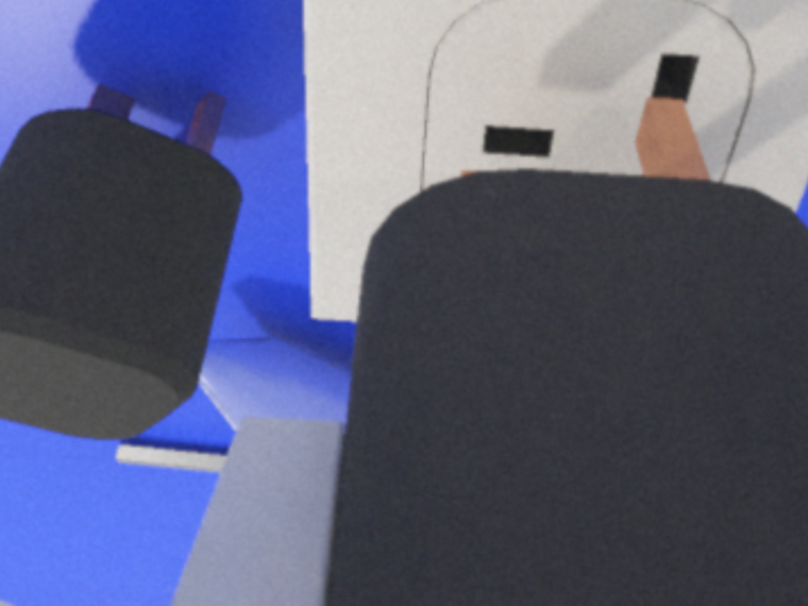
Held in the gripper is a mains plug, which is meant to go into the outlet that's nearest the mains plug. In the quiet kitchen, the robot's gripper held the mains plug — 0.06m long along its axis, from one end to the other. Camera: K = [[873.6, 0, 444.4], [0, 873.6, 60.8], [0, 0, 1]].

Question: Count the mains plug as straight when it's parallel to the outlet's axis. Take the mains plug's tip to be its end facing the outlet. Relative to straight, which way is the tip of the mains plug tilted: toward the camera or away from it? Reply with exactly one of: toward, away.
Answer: toward

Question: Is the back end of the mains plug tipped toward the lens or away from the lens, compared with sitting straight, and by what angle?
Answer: Away from the lens, 2°

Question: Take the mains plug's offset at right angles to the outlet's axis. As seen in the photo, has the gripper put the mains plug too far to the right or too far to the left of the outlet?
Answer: It has put it too far to the left.

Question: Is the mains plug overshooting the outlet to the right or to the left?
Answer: left

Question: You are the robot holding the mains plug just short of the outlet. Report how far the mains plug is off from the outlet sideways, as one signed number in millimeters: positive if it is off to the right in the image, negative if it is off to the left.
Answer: -3.2 mm
